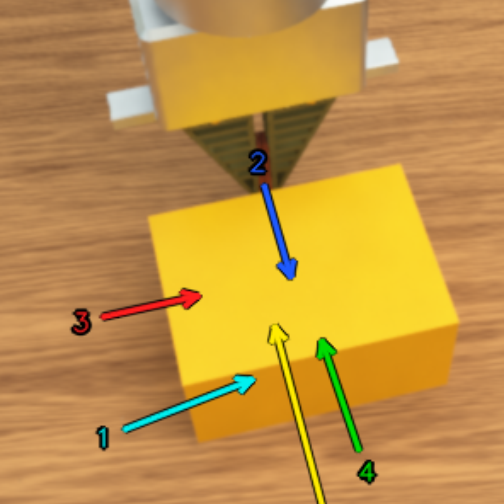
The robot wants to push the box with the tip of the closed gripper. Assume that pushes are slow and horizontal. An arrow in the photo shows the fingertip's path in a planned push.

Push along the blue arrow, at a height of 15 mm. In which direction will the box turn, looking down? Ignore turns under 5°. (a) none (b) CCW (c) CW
a
